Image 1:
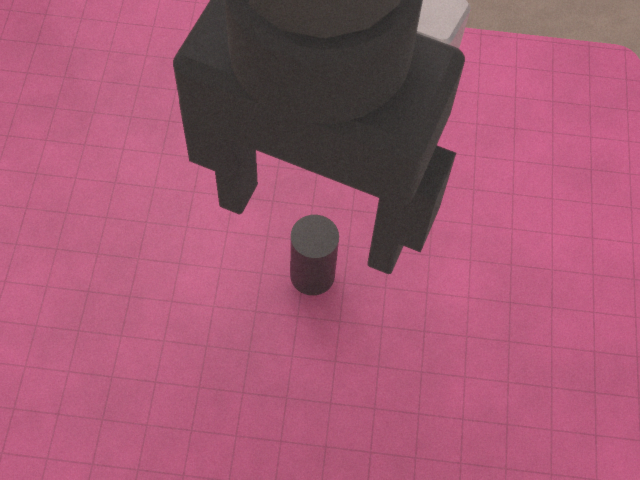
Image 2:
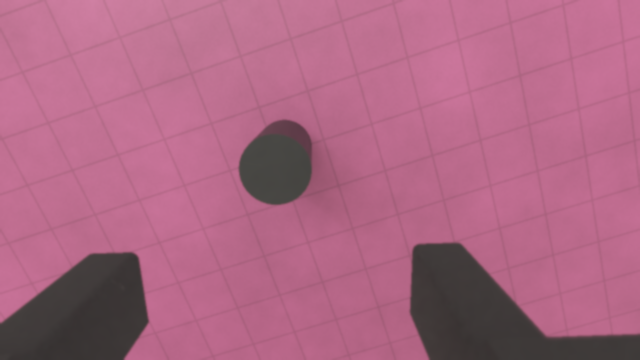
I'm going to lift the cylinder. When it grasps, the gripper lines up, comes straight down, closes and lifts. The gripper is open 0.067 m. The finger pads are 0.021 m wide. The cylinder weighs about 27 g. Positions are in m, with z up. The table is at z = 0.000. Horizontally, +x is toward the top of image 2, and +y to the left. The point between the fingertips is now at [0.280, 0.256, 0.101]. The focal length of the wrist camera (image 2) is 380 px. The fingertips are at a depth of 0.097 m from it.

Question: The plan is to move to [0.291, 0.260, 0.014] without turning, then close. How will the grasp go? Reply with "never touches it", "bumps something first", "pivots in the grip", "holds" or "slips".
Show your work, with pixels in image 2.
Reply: Open fingertips: [214, 167] and [357, 163]
Their height above the table: 0.014 m
Way in: clear.
The fingers overlap it by 0.038 m from their tips.
Width at the pads: 0.026 m
Once gripped, the pads press on it head-on.
Weight: about 27 g
Center of mass: [280, 156], 0.006 m horizontally from the middle of where it's gripped
The pads can hold that.
Answer: holds
